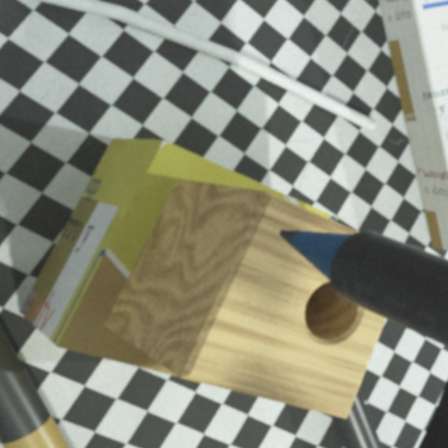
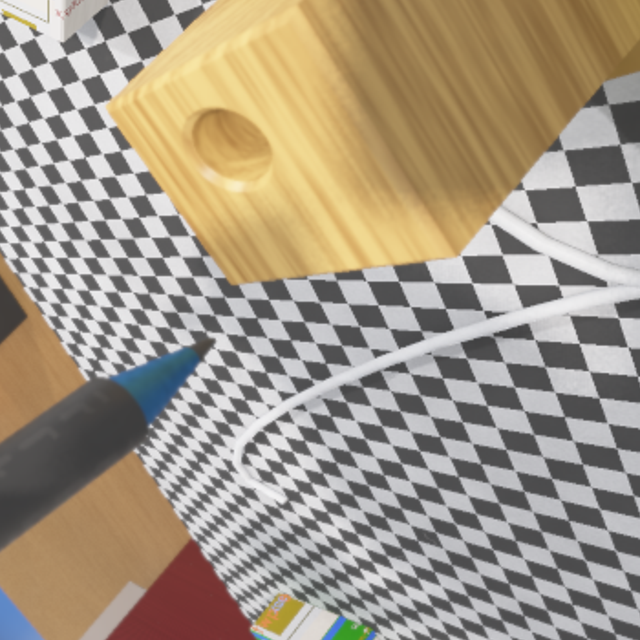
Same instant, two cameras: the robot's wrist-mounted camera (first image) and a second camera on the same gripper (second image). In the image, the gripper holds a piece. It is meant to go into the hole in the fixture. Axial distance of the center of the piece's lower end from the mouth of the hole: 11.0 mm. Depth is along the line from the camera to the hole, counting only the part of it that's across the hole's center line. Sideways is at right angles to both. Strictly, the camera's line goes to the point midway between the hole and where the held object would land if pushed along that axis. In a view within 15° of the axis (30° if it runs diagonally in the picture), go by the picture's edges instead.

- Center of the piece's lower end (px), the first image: (282, 233)
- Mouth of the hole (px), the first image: (334, 310)
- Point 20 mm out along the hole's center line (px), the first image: (396, 333)
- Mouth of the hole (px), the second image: (226, 150)
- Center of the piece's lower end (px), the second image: (213, 340)
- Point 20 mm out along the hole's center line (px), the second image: (119, 259)
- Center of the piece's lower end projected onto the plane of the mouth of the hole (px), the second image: (262, 285)
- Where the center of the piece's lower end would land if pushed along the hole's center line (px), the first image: (252, 226)

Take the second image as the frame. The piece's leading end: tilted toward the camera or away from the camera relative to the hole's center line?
Away

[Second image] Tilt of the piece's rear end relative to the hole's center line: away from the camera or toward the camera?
Toward

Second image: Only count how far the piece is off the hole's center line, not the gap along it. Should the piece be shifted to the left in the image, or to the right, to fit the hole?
It should be shifted to the left.

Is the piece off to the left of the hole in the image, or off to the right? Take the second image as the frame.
It's off to the right.

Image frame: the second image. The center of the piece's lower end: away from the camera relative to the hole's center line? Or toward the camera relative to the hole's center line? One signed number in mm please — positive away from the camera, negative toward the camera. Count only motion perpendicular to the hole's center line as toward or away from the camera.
16.0

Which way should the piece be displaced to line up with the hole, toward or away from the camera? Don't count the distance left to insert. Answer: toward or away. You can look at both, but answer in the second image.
toward

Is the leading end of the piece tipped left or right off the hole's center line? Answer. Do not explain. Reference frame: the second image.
Right
